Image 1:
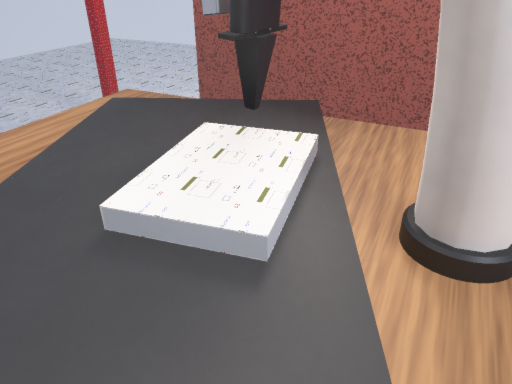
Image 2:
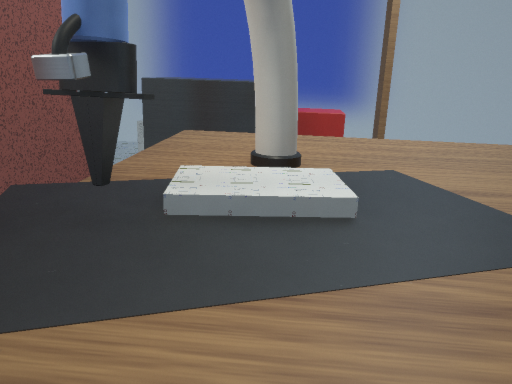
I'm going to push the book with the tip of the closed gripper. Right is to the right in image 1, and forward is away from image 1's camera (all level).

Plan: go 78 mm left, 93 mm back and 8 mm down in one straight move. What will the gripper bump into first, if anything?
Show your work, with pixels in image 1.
Path of the gripper's tip: [251, 108] to [186, 138]
Height above the table: 22 mm to 14 mm
After 76 mm, a finger hits the book at [216, 123].
Answer: The book
